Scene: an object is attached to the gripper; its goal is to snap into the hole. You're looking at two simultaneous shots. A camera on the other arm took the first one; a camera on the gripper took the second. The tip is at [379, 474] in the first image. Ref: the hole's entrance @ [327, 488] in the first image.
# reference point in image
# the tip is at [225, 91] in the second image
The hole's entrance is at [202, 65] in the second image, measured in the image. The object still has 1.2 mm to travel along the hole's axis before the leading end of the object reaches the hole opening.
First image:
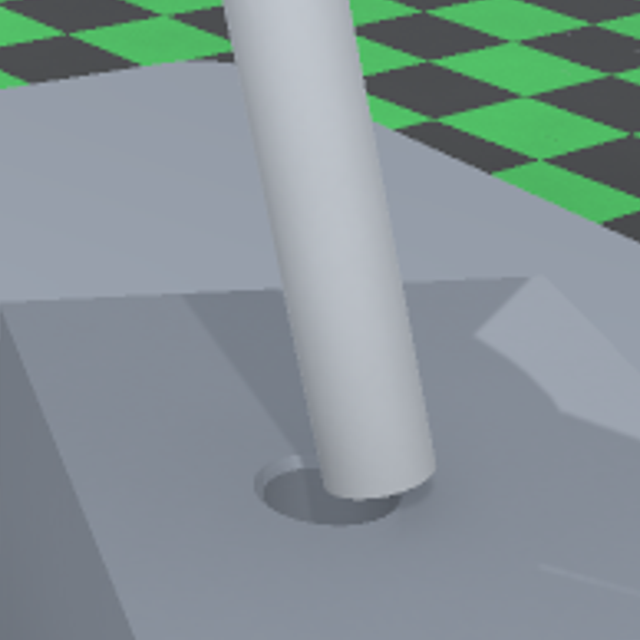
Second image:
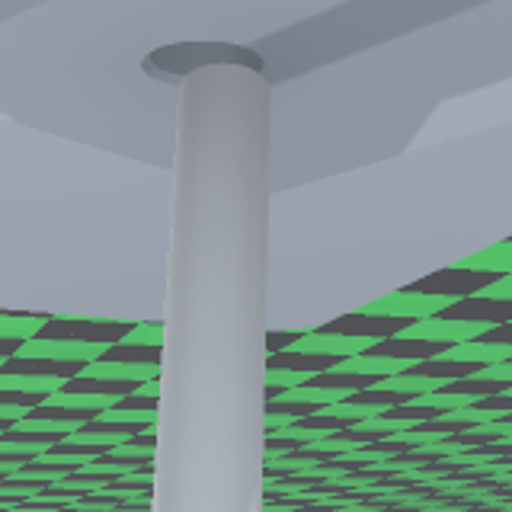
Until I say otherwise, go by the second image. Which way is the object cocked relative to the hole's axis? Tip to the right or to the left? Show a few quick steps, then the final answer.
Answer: Tip at [225, 91]
30 mm back along its center line: [211, 414]
If it were straight, that would be at [230, 449]
The difference has a component of 18.8 px to the left
At about 13.26 px/mm, that's 18.8 / 13.26 = 1.4 mm
Its back end leans asin(1.4 / 30) = 3° that way, so its tip points to the right
Final answer: Right

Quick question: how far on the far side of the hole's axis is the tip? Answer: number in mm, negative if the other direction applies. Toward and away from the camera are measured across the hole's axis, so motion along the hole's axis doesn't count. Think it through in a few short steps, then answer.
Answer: The second image: tip at [225, 91], hole at [202, 65]
The first image: tip at [379, 474], hole at [327, 488]
Let g be the gap along the axis, d the offset away from the second image's camera, and s the offset to the right in the second image
s ≈ 1.9 mm
In the second image it looks 2.3 mm out along the axis: 0.92 g + 0.38 d = 2.3
In the first image it looks 3.4 mm across the axis (right is positive): 0.91 d + 0.41 s = 3.4
Solving: g = 1.3 mm, d = 2.9 mm
Final answer: 2.9

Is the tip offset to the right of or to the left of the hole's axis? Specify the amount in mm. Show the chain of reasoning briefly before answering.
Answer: Tip at [225, 91], hole at [202, 65]
Gap along the axis ≈ 1.2 mm
Pushed straight in, it lands at [225, 78]
Its miss has a component of 22.3 px to the right
Scale that way ≈ 11.98 px/mm
Offset = 22.3 / 11.98 = 1.9 mm
Final answer: Right, 1.9 mm

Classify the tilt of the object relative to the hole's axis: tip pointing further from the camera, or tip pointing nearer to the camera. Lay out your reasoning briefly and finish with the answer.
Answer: If it were straight, the object would be seen about 68° from end-on
It's seen about 52° from end-on
Its back end leans 68 - 52 = 16° nearer to the camera, so its tip points further from the camera
Final answer: Further
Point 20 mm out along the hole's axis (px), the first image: [353, 213]
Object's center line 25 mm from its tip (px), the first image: [309, 119]
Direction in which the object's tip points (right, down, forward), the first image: [0.21, 0.91, 0.35]
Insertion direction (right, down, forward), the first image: [-0.06, 0.89, 0.45]
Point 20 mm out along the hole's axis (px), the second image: [204, 300]
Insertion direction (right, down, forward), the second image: [-0.04, -0.94, 0.34]
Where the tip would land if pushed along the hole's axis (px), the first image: [378, 490]

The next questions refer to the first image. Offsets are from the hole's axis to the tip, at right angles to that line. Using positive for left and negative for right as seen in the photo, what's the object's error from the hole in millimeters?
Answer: -3.4 mm
